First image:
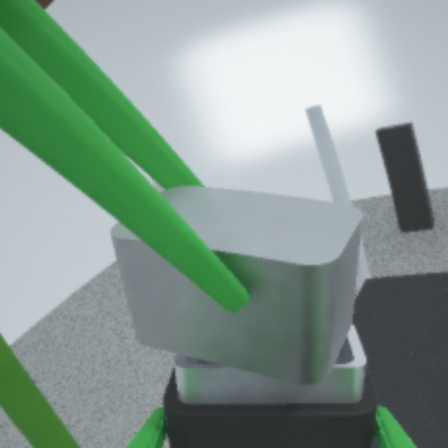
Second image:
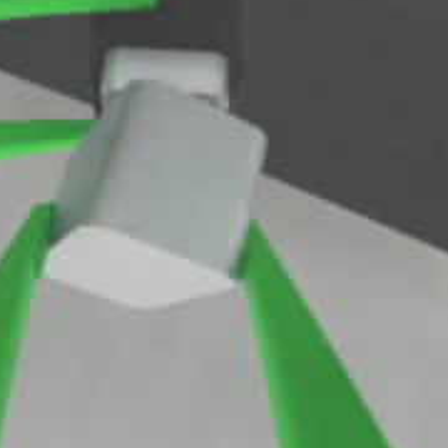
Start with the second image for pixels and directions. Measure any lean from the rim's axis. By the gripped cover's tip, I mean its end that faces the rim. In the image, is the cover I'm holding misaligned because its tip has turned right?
Yes

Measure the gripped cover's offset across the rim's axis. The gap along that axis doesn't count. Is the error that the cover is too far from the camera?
No

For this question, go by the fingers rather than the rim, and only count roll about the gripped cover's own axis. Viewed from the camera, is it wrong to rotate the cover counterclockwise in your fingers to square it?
No

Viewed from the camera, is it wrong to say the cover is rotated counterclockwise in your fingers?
Yes

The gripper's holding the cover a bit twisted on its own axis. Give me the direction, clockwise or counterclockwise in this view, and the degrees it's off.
Clockwise, 22°

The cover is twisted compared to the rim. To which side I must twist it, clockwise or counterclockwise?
Counterclockwise

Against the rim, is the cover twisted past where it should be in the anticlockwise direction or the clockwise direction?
clockwise

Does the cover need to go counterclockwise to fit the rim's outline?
Yes
